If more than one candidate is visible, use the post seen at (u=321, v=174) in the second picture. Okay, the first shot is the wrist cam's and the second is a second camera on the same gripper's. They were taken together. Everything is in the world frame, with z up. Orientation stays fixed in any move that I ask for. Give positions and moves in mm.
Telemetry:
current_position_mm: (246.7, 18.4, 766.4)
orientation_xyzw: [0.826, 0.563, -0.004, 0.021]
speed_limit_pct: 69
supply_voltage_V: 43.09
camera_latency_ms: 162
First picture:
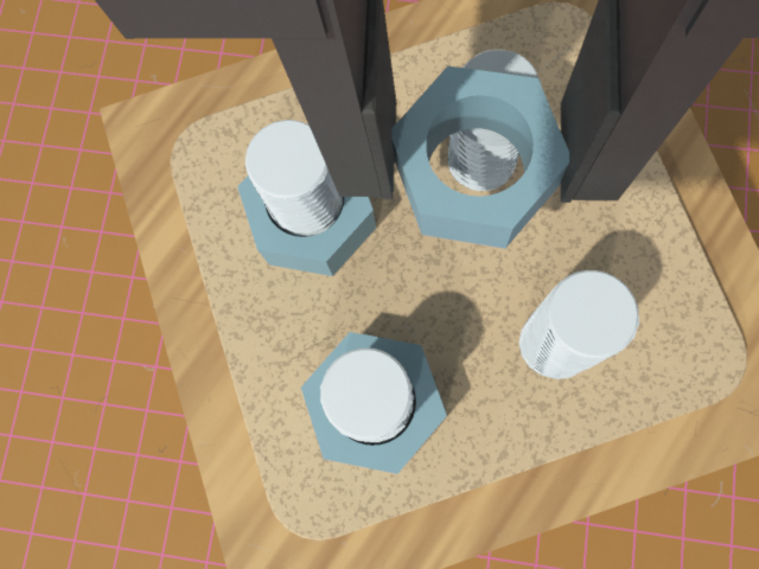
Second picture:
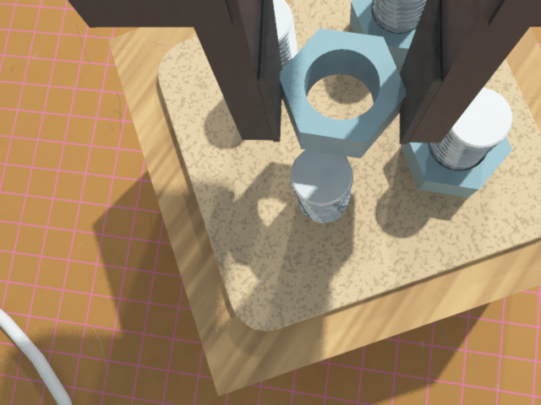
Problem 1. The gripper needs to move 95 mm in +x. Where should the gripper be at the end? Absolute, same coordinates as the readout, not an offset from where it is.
(341.7, 18.4, 766.4)
